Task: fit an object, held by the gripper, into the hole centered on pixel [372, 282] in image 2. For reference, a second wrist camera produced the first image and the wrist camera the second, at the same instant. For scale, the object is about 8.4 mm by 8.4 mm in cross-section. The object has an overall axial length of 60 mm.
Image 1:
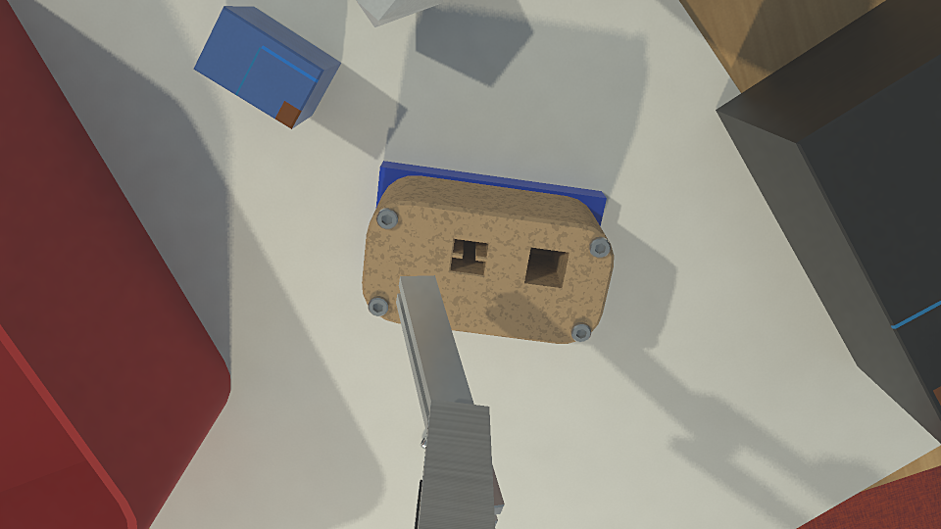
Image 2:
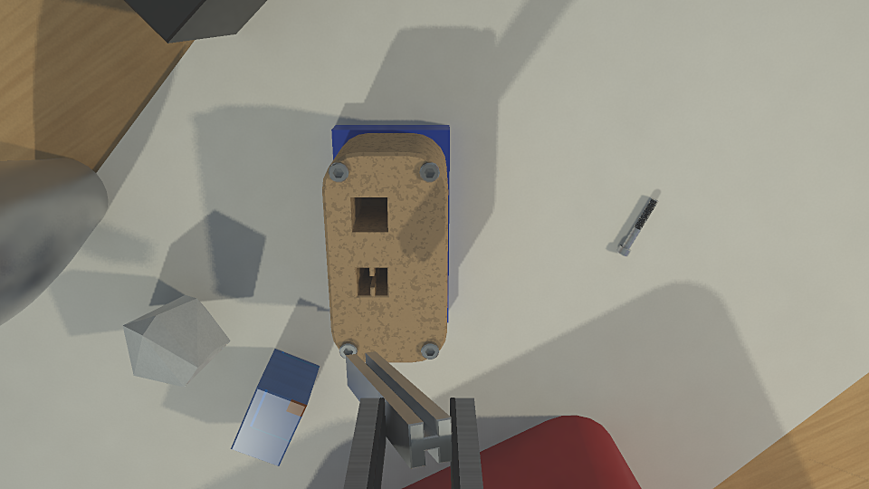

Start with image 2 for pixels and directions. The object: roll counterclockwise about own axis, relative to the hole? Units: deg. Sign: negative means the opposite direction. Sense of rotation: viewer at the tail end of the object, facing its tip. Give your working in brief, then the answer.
Across its tip, its midline runs from (346, 370) to (376, 366)
Matched to the hole, that would run from (346, 370) to (376, 366)
So it's rolled about 0°
So: 0
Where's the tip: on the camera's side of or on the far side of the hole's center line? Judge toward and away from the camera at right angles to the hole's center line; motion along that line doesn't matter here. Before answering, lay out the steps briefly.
Image 2: tip at (361, 368), hole at (372, 282)
Image 1: tip at (415, 288), hole at (469, 257)
Let g be the gap along the axis, d the offset away from image 2's camera, and s the offset to the right in image 2
s ≈ 2.2 mm
In image 2 it looks 23.6 mm out along the axis: 0.42 g + 0.91 d - 0.01 s = 23.6
In image 1 it looks 7.4 mm out along the axis: 0.34 g - 0.33 d + 0.88 s = 7.4
Solving: g = 28.5 mm, d = 12.8 mm
So: Far side
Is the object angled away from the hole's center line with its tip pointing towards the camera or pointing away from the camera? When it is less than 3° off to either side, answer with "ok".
Away
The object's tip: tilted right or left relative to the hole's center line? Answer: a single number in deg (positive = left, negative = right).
15
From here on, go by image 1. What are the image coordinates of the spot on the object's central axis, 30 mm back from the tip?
(441, 386)
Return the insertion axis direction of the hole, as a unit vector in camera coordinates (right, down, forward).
[0.00, -0.35, 0.94]
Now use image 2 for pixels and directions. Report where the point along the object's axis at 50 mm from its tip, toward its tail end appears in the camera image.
(415, 425)
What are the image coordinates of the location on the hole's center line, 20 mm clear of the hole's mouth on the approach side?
(365, 311)
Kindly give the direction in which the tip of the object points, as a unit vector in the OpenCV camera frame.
[-0.33, -0.05, 0.94]
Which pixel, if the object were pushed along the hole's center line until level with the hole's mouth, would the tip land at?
(371, 320)
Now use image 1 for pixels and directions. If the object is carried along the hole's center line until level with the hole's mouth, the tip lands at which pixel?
(422, 248)
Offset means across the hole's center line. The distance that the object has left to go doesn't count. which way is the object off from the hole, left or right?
left
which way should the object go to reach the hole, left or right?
right
